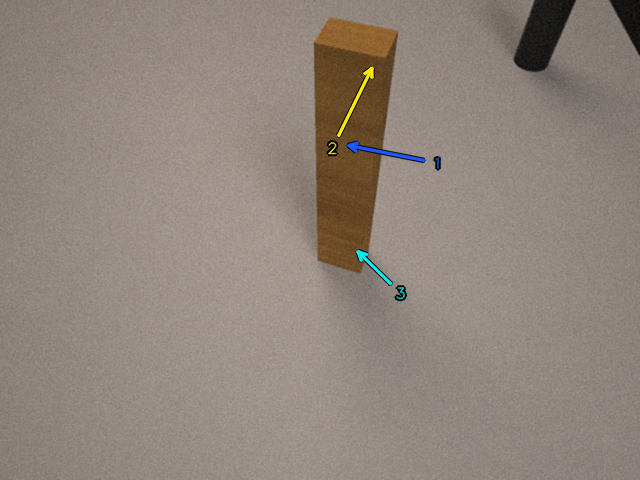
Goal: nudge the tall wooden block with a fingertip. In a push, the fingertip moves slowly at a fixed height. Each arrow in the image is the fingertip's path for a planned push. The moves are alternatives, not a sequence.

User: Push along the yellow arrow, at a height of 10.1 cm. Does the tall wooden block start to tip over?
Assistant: Yes

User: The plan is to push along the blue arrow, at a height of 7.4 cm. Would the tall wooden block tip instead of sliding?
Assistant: Yes
